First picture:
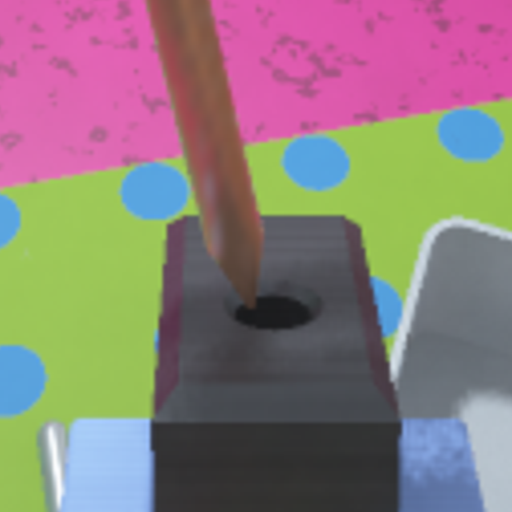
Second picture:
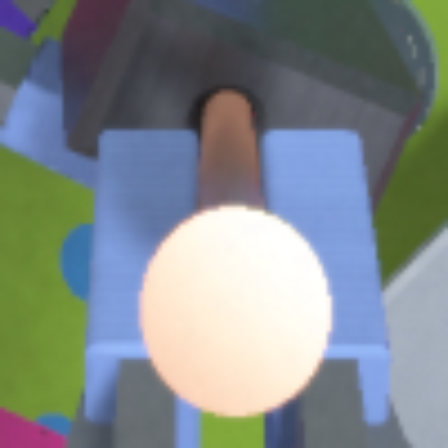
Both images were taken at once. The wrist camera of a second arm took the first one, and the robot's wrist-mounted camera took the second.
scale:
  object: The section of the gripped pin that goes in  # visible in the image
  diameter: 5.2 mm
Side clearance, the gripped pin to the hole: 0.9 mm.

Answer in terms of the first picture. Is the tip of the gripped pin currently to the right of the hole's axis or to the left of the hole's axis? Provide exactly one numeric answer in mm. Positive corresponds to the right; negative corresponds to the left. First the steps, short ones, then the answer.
Leading end at [251, 306], hole at [273, 304]
Gap along the axis ≈ 0.2 mm
Pushed straight in, it lands at [251, 308]
Its miss has a component of 21.8 px to the left
Scale that way ≈ 11.17 px/mm
Offset = 21.8 / 11.17 = 2.0 mm
Answer: -2.0

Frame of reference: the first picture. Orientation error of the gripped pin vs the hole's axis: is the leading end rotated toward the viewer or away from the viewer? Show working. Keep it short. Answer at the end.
If it were straight, the gripped pin would be seen about 61° from end-on
It's seen about 49° from end-on
Its back end leans 61 - 49 = 12° toward the viewer, so its leading end points away from the viewer
Answer: away

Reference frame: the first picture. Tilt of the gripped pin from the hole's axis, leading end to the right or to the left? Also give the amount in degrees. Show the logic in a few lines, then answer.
Leading end at [251, 306]
20 mm back along its center line: [206, 122]
If it were straight, that would be at [252, 94]
The difference has a component of 44.0 px to the left
At about 11.74 px/mm, that's 44.0 / 11.74 = 3.7 mm
Its back end leans asin(3.7 / 20) = 11° that way, so its leading end points to the right
Answer: 11° right
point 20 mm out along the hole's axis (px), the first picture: [274, 93]
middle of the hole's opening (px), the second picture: [226, 125]
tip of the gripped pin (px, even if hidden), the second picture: [227, 106]
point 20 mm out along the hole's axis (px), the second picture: [252, 217]
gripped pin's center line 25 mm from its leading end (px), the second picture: [228, 148]
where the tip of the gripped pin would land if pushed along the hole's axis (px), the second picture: [226, 105]

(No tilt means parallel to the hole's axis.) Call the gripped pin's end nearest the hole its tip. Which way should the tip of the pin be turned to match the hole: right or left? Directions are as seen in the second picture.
Left
